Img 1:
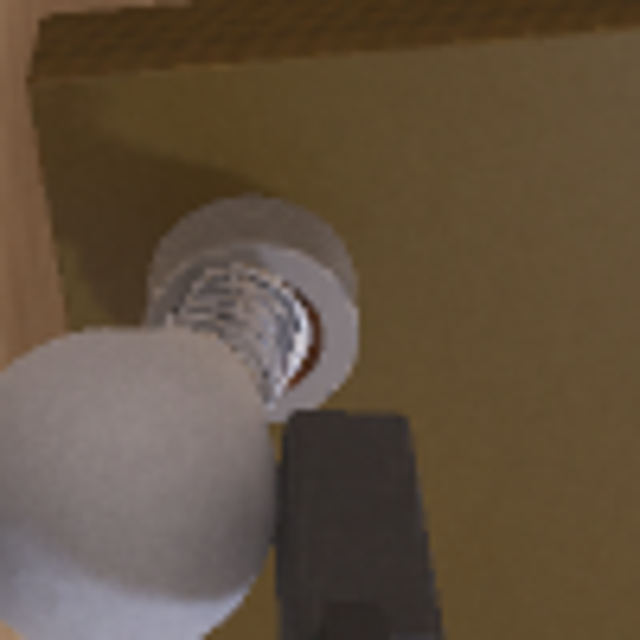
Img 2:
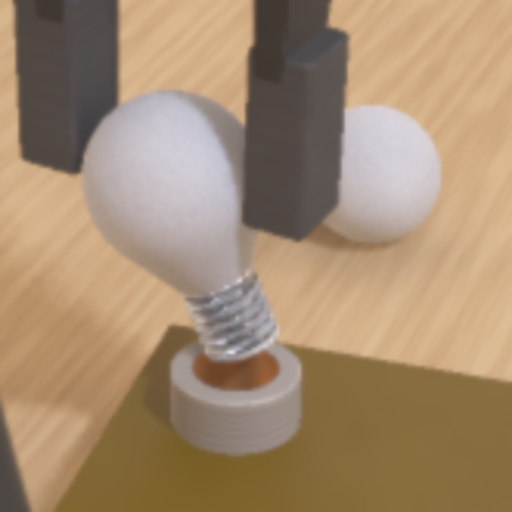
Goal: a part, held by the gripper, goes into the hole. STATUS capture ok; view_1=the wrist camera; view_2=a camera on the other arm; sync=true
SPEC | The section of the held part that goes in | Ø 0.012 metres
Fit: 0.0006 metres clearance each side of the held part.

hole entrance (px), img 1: (251, 338)
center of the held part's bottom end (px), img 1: (251, 320)
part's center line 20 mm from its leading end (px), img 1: (154, 443)
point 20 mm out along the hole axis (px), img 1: (250, 468)
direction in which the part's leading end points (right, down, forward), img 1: [0.38, -0.47, 0.79]
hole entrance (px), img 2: (236, 367)
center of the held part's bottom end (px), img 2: (244, 343)
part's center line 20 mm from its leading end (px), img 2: (193, 226)
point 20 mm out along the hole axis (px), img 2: (236, 250)
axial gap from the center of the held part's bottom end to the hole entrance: 0.0023 m
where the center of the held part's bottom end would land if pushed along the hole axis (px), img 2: (244, 356)
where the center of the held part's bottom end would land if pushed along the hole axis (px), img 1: (251, 307)

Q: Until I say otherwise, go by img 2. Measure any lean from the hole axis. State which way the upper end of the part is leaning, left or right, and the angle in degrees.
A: Left, 21.7 degrees

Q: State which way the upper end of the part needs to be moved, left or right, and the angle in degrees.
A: Right, 21.7 degrees

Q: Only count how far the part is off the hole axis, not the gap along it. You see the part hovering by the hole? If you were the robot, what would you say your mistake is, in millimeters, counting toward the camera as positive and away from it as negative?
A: -3.1 mm

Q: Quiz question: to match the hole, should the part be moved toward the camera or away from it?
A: Toward it

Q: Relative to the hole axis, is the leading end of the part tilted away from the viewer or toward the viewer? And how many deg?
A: 8.0° toward

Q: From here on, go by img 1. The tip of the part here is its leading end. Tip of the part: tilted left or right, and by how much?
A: Right by 23.0°
